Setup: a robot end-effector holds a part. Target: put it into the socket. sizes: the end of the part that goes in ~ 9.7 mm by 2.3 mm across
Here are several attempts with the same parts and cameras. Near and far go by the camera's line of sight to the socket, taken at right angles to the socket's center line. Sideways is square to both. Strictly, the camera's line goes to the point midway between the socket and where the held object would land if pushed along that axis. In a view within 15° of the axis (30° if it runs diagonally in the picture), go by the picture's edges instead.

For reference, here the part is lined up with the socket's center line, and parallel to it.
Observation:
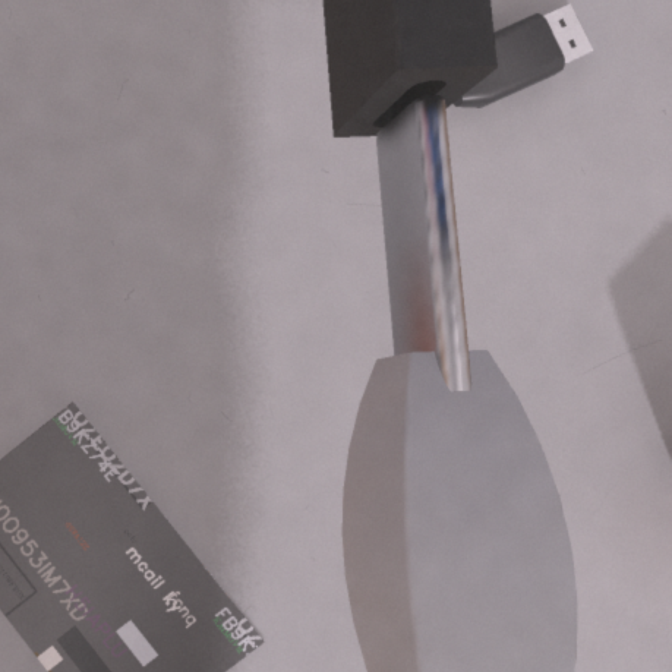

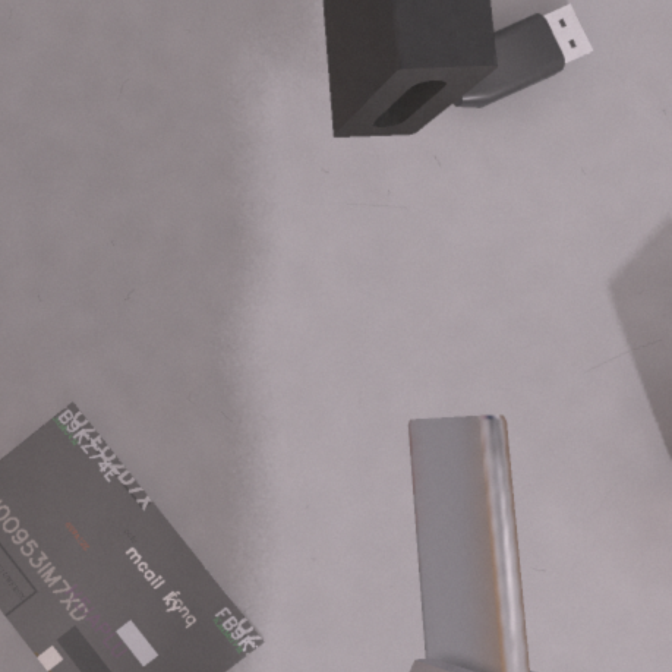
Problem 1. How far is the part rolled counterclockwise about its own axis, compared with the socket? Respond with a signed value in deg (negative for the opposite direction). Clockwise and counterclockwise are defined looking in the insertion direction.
-17

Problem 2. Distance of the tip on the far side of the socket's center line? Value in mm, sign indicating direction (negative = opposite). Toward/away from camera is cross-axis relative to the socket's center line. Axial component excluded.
4.1

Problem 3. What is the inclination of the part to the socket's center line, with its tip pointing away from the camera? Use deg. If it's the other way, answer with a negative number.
2
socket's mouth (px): (407, 105)
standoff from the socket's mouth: 25.2 mm

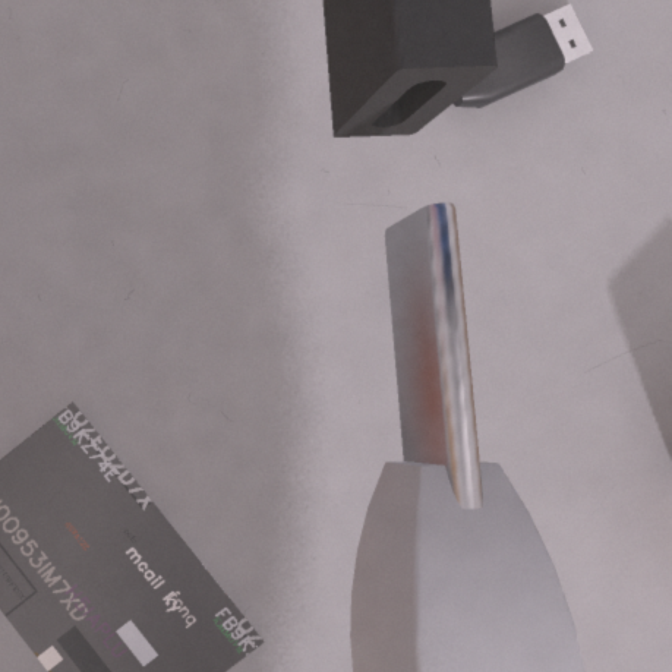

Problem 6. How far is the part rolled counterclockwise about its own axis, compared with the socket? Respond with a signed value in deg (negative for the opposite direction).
0

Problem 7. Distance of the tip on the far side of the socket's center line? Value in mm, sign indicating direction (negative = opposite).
0.0

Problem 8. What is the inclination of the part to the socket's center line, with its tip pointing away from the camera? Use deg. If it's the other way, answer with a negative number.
0
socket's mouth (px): (407, 105)
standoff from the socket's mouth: 9.3 mm

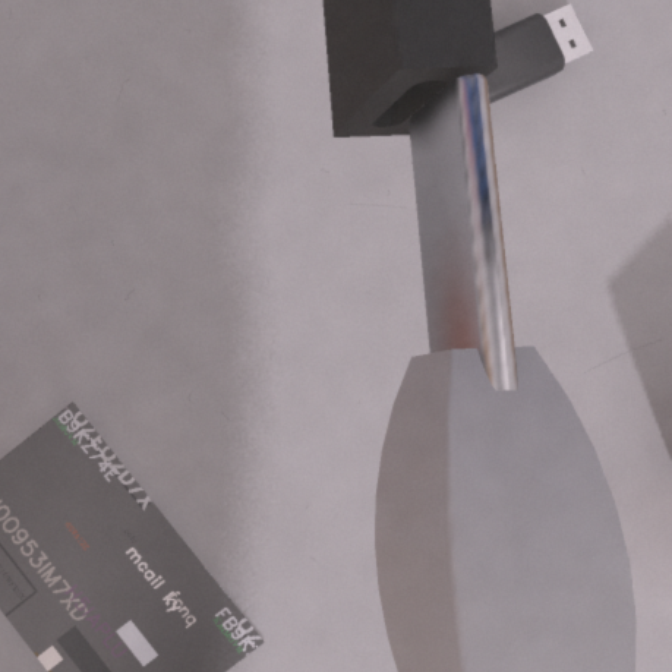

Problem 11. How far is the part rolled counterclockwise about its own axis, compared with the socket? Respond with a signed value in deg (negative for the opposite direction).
0

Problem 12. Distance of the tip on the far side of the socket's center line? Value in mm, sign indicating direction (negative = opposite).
-3.3

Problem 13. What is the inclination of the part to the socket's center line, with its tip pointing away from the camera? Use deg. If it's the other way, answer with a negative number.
0
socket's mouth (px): (407, 105)
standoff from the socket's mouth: 1.1 mm

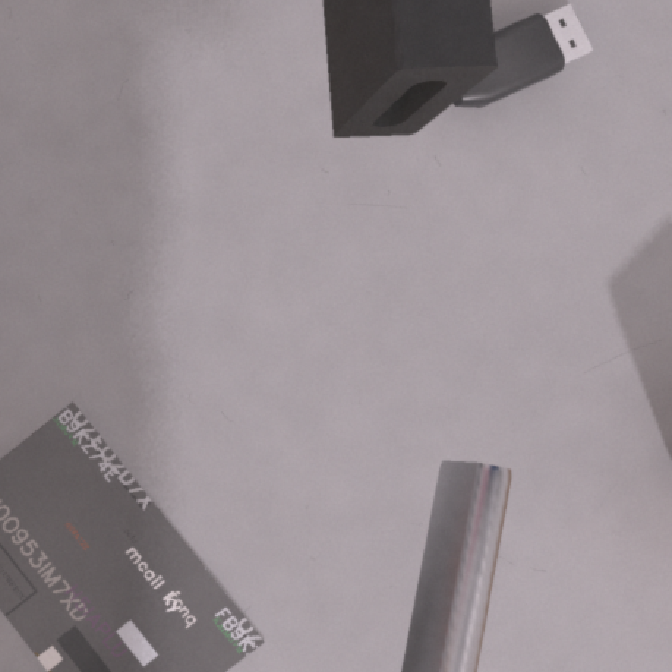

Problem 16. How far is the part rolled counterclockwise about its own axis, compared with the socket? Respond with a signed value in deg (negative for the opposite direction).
8

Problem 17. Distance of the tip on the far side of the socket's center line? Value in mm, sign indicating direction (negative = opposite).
-3.6
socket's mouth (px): (407, 105)
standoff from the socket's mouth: 28.5 mm

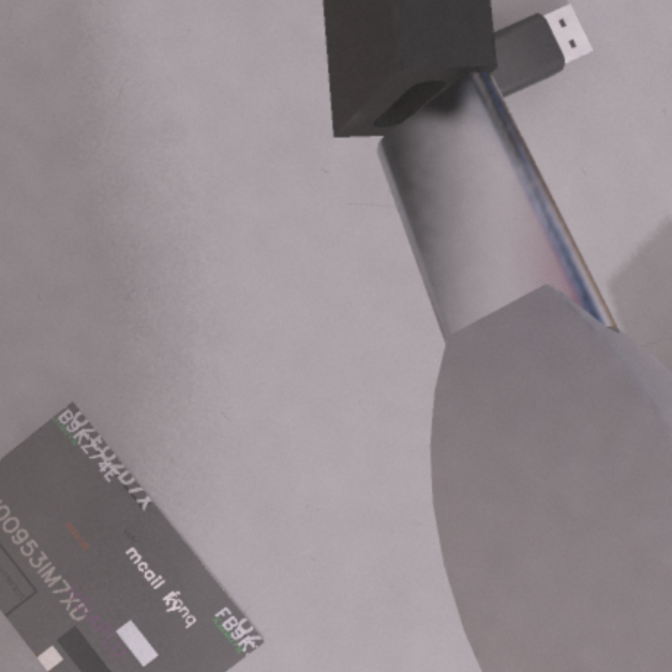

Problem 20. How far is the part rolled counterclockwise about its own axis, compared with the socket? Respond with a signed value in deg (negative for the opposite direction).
-35

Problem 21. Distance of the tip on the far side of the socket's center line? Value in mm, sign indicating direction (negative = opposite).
-3.8

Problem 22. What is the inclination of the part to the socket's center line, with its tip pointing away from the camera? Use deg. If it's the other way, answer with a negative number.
24
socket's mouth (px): (407, 105)
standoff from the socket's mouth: 2.2 mm

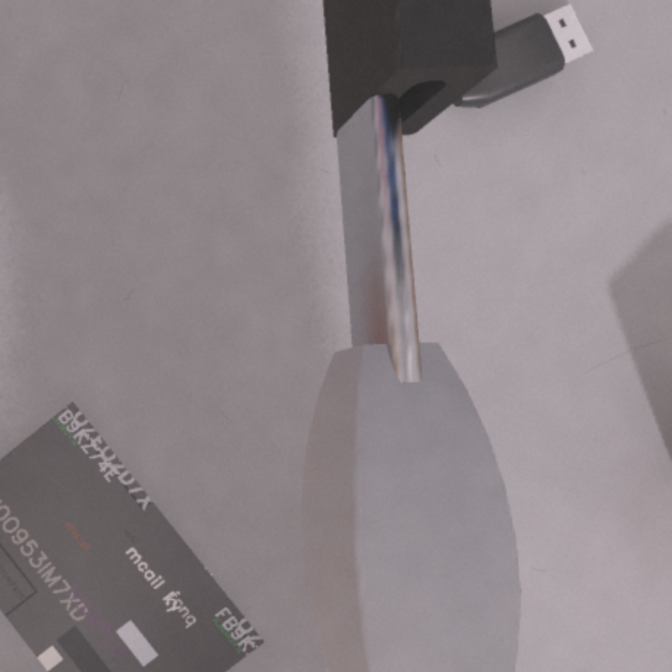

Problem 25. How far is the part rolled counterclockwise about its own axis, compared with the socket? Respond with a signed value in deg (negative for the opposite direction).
0

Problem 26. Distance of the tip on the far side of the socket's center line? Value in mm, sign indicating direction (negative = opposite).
0.3

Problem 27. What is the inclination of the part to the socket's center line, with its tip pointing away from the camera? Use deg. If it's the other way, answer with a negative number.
0
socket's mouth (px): (407, 105)
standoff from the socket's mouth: 0.2 mm

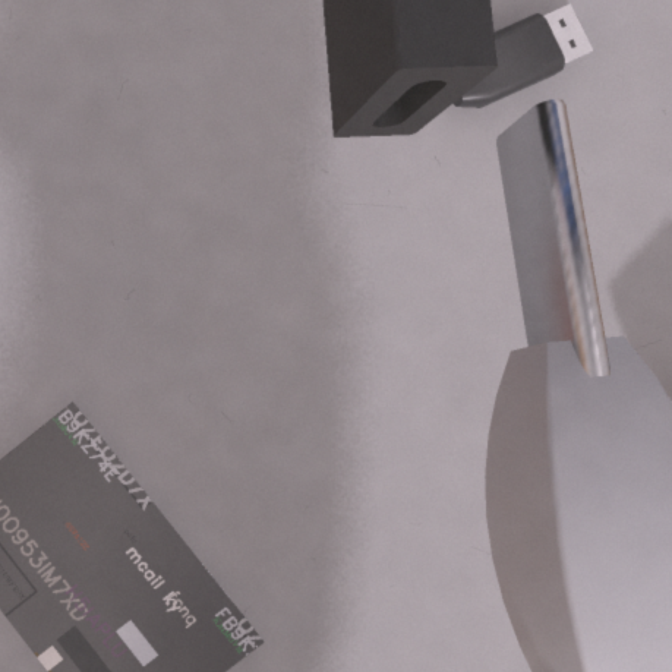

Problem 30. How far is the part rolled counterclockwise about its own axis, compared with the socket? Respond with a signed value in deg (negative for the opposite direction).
6

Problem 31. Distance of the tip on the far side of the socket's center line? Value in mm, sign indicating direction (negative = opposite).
9.0

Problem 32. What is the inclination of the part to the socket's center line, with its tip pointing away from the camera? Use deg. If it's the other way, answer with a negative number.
0
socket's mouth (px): (407, 105)
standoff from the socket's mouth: 0.3 mm
